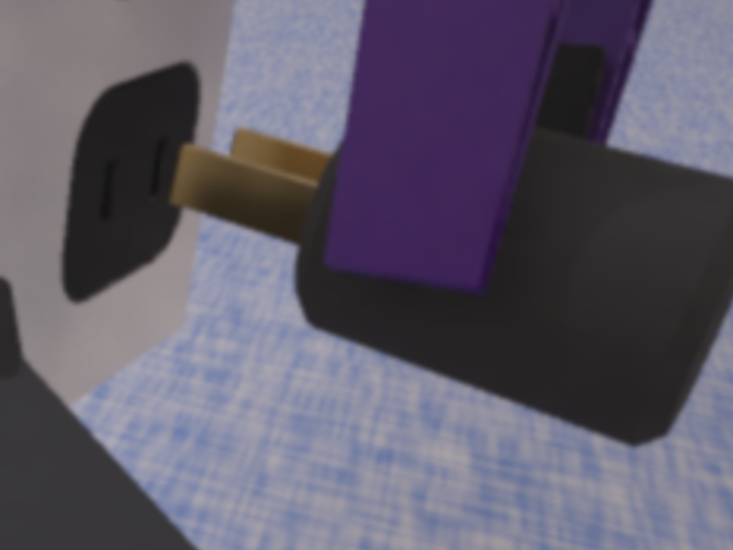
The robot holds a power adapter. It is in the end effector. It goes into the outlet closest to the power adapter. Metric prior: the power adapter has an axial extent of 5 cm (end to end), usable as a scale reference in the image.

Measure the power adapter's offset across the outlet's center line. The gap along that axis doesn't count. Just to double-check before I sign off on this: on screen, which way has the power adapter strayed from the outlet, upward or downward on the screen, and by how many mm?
Upward, 3.7 mm
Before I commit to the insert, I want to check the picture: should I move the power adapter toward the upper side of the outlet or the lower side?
Move it toward the lower side in the picture.
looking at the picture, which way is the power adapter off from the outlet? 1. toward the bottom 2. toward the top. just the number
2
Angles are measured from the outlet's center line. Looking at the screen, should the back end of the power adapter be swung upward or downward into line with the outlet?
upward
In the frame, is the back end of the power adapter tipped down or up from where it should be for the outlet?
down
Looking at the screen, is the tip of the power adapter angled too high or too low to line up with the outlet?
Too high
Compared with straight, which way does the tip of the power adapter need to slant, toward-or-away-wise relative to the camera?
Toward the camera
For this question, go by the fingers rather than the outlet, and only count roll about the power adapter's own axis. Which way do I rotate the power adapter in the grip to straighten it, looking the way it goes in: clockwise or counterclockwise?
clockwise
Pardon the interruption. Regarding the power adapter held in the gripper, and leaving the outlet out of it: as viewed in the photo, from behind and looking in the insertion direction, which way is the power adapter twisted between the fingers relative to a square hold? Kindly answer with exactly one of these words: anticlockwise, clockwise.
anticlockwise
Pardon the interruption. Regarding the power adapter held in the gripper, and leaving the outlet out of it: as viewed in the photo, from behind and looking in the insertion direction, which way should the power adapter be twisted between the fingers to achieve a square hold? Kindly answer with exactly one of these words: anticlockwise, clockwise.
clockwise
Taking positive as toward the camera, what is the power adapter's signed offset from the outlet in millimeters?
+7.1 mm
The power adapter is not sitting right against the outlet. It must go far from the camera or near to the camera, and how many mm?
Far from the camera, by 7.1 mm.
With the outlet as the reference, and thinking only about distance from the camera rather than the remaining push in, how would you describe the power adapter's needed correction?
Further from the camera
